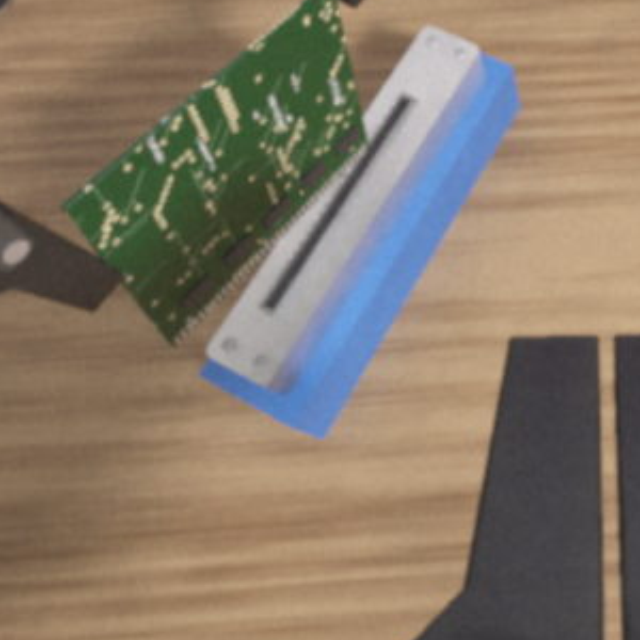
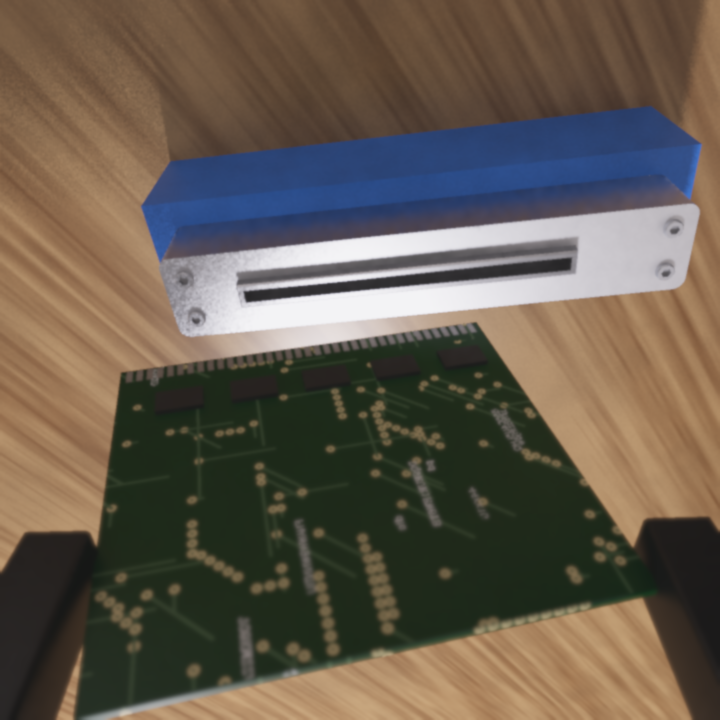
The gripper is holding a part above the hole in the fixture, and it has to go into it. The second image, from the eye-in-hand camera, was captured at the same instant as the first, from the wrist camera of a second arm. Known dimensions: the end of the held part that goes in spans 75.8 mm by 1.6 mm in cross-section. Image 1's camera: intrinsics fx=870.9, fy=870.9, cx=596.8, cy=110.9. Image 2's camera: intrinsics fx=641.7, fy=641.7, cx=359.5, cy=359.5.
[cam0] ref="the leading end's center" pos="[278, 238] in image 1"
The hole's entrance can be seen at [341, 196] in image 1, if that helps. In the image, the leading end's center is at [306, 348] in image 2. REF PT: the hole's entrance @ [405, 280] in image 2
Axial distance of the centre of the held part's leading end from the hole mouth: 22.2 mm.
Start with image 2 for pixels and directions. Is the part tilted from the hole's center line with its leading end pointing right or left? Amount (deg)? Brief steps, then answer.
Leading end at [306, 348]
50 mm back along its center line: [356, 532]
If it were straight, that would be at [288, 543]
The difference has a component of 68.4 px right
At about 6.66 px/mm, that's 68.4 / 6.66 = 10.3 mm
Its back end leans asin(10.3 / 50) = 12° that way, so its leading end points left
=> Left, 12 degrees

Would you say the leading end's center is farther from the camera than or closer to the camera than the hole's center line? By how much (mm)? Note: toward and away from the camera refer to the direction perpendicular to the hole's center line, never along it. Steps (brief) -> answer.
Image 2: leading end at [306, 348], hole at [405, 280]
Image 1: leading end at [278, 238], hole at [341, 196]
Let g be the gap along the axis, d the offset away from image 2's camera, and s the offset to the right in image 2
s ≈ -22.4 mm
In image 2 it looks 11.2 mm out along the axis: 0.5 g + 0.86 d + 0.13 s = 11.2
In image 1 it looks 0.9 mm out along the axis: 0.45 g - 0.85 d + 0.28 s = 0.9
Solving: g = 22.4 mm, d = 3.4 mm
=> Farther, 3.4 mm

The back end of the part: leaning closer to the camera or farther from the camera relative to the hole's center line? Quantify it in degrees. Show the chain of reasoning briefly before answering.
If it were straight, the part would be seen about 36° from end-on
It's seen about 35° from end-on
Its back end leans 36 - 35 = 1° closer to the camera, so its leading end points farther from the camera
=> Closer, 1 degree

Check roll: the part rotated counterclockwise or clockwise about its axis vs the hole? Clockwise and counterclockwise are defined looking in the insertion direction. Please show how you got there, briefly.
Across its leading end, its midline runs from [130, 373] to [468, 325]
Matched to the hole, that would run from [134, 386] to [469, 313]
So it's rolled about 5° clockwise
=> Clockwise

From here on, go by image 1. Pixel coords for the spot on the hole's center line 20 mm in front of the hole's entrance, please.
[322, 172]

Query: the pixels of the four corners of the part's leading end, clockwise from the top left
[361, 148], [366, 150], [179, 344], [175, 341]

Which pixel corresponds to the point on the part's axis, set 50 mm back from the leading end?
[233, 134]

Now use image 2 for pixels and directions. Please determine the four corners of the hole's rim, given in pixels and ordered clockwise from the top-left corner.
[242, 290], [572, 257], [571, 270], [245, 303]

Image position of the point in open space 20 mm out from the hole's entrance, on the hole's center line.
[411, 327]

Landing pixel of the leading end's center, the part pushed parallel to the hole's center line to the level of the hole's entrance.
[311, 294]

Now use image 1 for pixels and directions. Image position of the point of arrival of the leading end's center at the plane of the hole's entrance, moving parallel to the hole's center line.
[303, 261]

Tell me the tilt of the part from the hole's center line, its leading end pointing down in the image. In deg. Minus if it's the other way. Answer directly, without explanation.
11

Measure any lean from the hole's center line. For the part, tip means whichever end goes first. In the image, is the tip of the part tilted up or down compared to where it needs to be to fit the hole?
down
